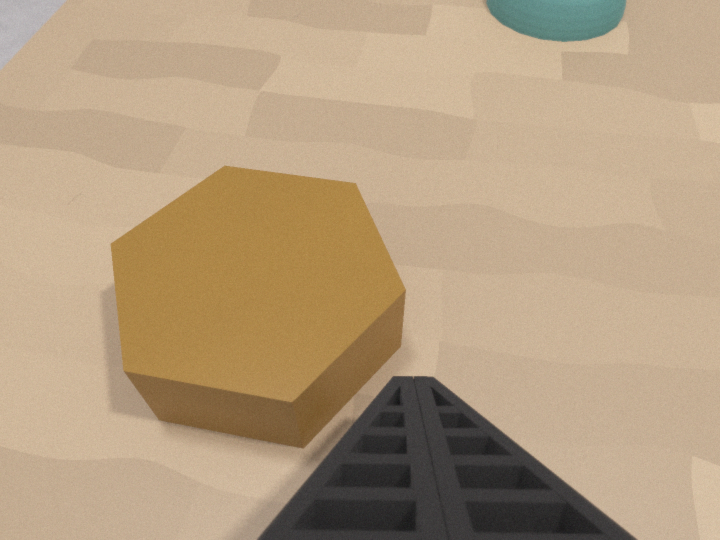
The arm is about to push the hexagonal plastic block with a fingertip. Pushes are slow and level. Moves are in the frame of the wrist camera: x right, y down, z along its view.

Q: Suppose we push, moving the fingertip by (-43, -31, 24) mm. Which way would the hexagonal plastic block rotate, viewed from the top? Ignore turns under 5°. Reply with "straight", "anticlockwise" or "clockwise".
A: straight
